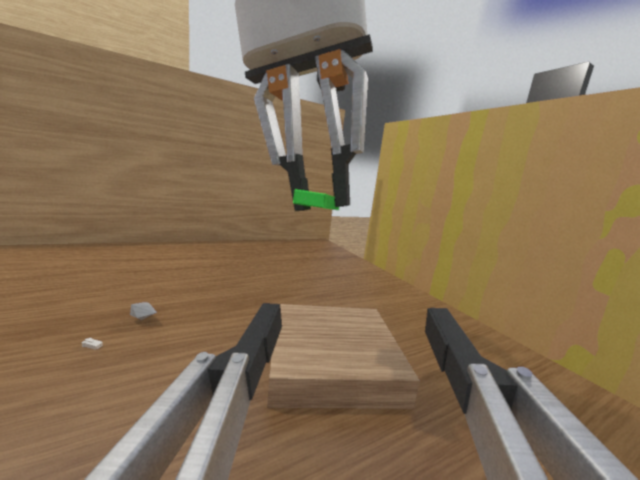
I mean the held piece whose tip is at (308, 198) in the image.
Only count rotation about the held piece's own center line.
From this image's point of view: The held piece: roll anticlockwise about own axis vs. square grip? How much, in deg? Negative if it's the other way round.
-14
